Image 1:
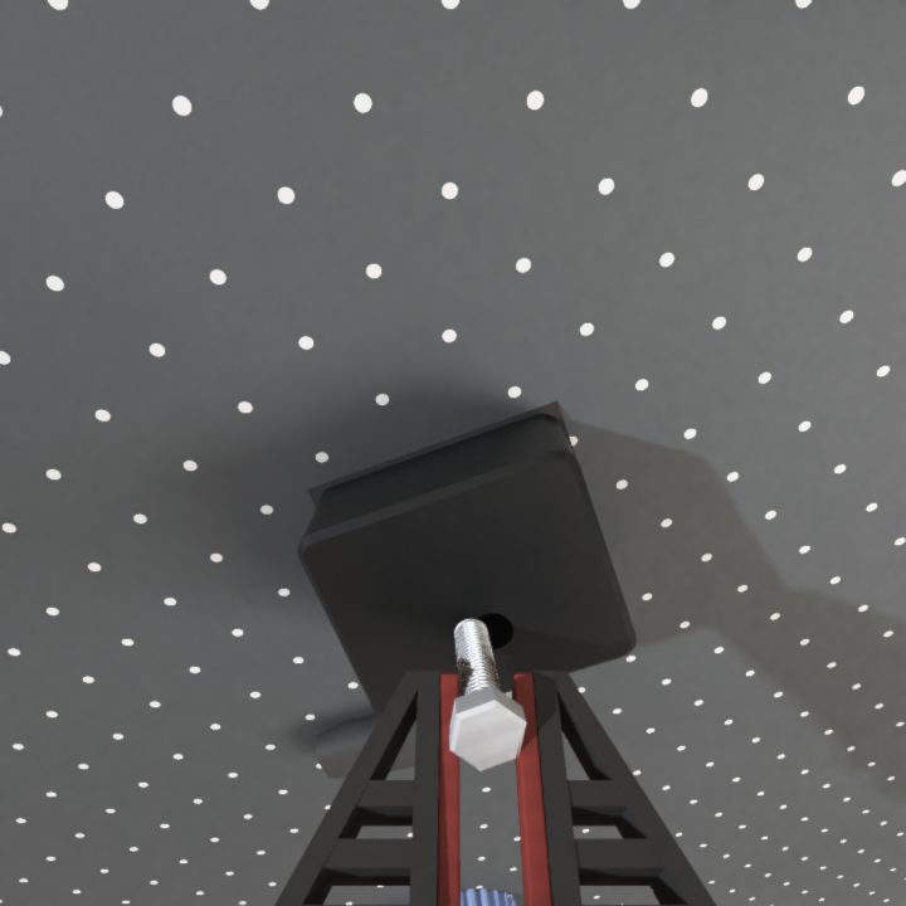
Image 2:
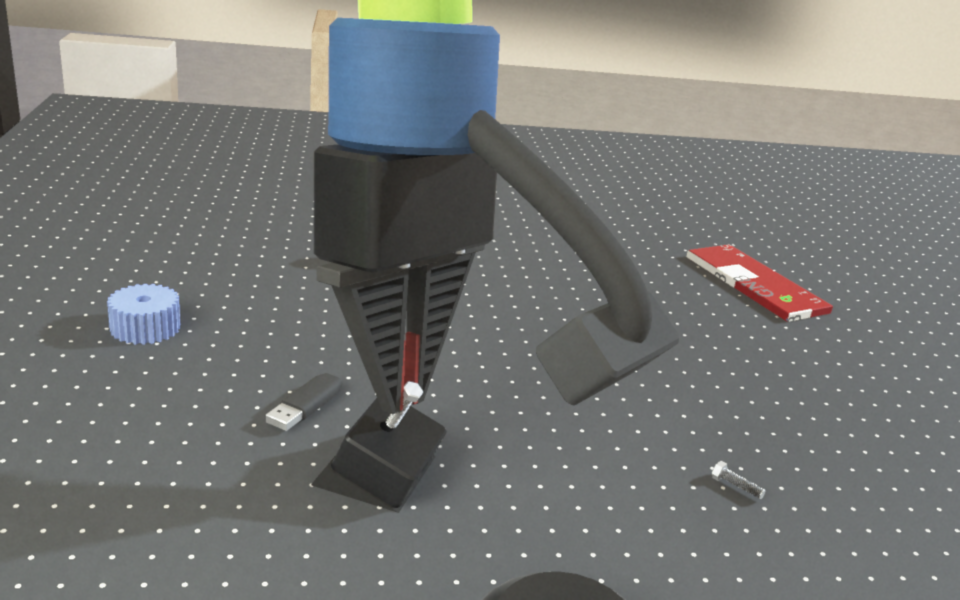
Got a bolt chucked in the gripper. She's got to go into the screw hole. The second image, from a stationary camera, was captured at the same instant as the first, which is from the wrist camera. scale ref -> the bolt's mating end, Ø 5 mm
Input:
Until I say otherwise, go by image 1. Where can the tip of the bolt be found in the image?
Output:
(471, 633)
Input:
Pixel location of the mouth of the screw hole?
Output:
(492, 631)
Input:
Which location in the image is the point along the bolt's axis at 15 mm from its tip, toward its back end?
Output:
(480, 692)
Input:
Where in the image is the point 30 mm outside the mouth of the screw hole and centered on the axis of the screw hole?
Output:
(508, 798)
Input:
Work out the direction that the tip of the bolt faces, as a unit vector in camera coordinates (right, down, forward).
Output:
[-0.05, -0.23, 0.97]
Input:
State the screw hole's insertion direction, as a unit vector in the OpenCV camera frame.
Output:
[0.00, -0.32, 0.95]
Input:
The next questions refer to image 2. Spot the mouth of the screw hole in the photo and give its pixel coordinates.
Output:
(386, 426)
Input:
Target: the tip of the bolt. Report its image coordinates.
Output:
(391, 423)
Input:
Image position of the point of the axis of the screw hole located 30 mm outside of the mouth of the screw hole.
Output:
(412, 376)
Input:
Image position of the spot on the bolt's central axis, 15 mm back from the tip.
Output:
(405, 402)
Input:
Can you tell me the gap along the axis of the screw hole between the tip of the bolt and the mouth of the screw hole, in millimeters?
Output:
0.4
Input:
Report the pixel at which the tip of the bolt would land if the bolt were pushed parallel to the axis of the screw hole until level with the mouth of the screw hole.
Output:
(391, 424)
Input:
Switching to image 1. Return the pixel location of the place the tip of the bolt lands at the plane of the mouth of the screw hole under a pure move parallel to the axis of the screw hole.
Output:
(470, 631)
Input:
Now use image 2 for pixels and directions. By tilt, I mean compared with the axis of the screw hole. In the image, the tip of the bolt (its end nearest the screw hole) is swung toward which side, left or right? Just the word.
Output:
left
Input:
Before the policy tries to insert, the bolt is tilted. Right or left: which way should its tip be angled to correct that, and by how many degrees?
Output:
Right, 4 degrees
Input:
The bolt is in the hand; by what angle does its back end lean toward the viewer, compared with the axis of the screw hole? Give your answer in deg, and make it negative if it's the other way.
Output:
+5
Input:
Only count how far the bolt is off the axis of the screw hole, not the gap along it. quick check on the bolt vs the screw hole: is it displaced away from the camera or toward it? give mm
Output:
away from the camera, 2.8 mm
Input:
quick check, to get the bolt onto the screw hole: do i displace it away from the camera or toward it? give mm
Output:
toward the camera, 2.8 mm
